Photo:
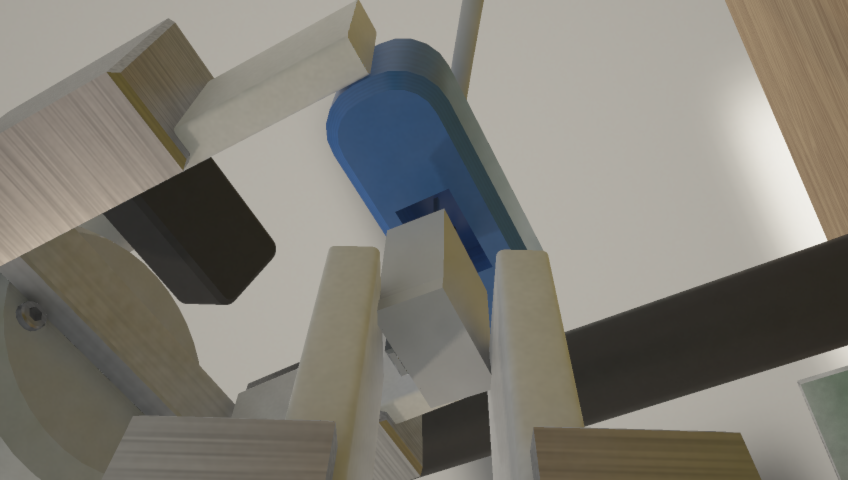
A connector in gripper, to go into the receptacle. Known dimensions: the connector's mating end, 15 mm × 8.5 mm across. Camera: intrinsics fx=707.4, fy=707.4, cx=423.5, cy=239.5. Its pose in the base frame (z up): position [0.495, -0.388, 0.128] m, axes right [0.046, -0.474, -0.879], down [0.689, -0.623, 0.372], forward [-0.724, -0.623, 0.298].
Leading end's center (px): [438, 260]
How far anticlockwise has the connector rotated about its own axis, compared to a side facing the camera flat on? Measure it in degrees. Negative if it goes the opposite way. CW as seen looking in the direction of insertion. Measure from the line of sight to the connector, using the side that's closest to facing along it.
25
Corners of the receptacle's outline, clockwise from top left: [395, 211], [448, 188], [492, 266], [441, 287]
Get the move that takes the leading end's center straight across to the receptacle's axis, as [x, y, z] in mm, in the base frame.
[0.4, -1.8, -0.1]
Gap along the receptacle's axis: 8 mm
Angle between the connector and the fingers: 0°
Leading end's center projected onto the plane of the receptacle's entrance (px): [439, 231]
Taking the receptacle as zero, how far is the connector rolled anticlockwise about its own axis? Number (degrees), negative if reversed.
-2
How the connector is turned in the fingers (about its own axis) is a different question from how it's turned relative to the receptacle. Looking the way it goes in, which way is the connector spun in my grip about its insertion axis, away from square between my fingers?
Counterclockwise
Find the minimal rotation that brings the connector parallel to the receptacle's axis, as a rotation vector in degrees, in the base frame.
[0, 0, 0]
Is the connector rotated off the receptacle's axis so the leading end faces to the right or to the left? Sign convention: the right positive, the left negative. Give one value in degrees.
0
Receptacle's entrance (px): [445, 240]
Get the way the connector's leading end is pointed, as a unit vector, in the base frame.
[-0.98, -0.20, 0.02]
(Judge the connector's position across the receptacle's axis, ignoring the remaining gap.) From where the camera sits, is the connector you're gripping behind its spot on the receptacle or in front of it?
In front
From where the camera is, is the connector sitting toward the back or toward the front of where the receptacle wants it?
front
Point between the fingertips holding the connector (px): [436, 319]
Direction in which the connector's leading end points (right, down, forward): [0.03, -0.54, 0.84]
